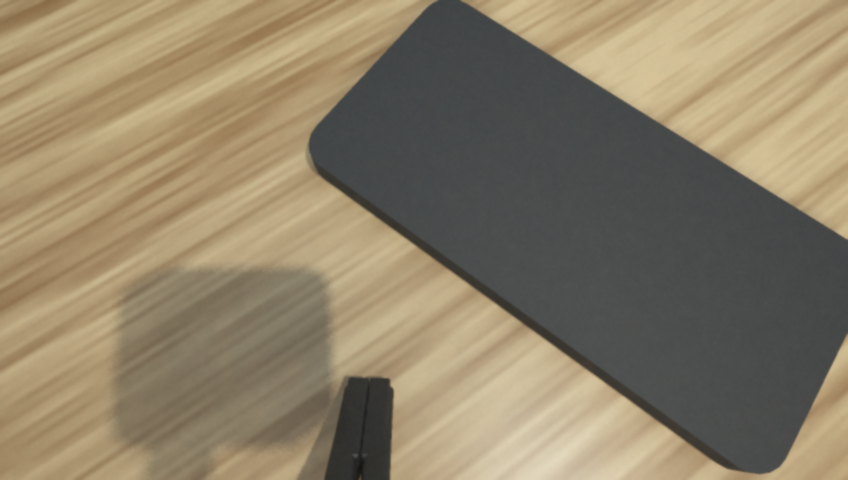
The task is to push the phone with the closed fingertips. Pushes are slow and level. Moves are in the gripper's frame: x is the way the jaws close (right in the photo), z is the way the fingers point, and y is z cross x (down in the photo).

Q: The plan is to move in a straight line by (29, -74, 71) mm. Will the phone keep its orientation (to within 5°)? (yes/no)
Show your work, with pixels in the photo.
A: The push goes from (369, 388) to (478, 58).
In the photo, it goes mostly up.
The center of mass is at (578, 209).
The push's line passes left of the center of mass.
Pushing up, left of the center of mass, turns it clockwise.
Answer: no
